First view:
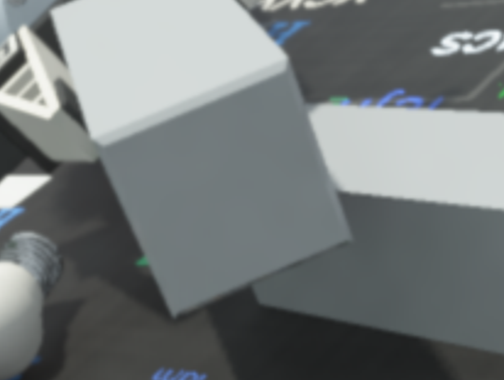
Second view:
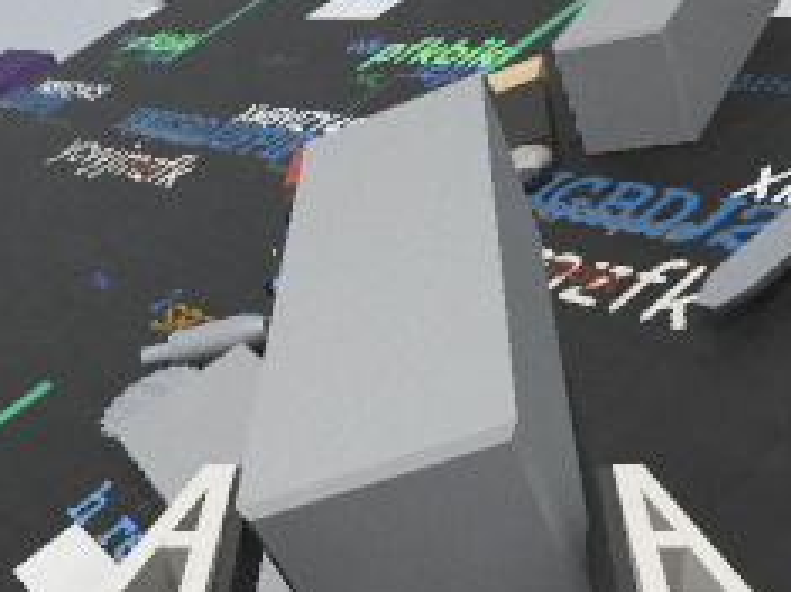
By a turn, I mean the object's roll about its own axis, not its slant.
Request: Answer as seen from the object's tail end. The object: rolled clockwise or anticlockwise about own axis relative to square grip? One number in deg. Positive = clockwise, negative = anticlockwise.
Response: -22
